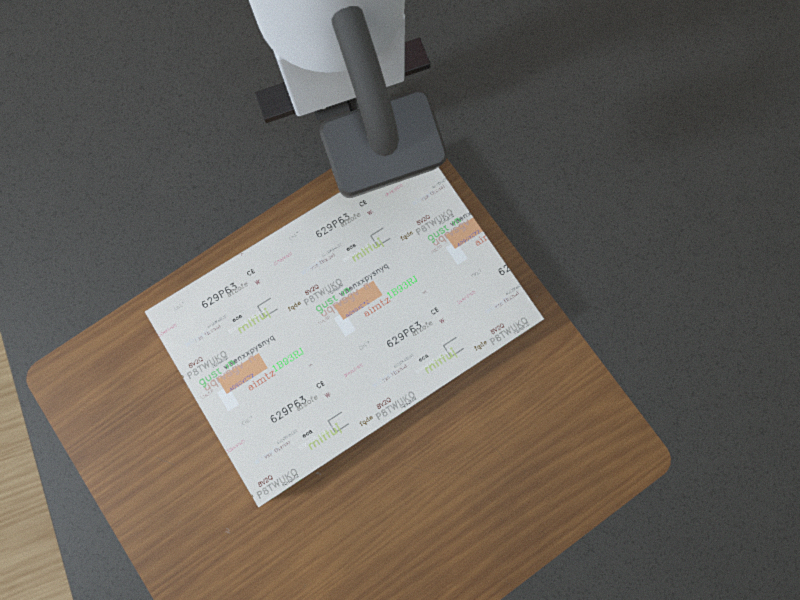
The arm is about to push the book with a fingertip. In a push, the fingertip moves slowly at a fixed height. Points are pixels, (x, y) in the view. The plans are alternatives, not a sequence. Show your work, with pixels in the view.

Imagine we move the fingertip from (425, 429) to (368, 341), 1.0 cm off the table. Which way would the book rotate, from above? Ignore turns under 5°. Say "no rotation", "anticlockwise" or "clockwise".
Center of mass: (345, 318)
Looking along the push, its line passes 0.4 cm right of the center of mass.
That leaves almost no lever to turn it.
Answer: no rotation

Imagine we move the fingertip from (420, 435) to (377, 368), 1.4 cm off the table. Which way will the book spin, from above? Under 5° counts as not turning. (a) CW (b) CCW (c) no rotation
Center of mass: (345, 318)
The line of the push goes through the center of mass.
That leaves almost no lever to turn it.
Answer: c
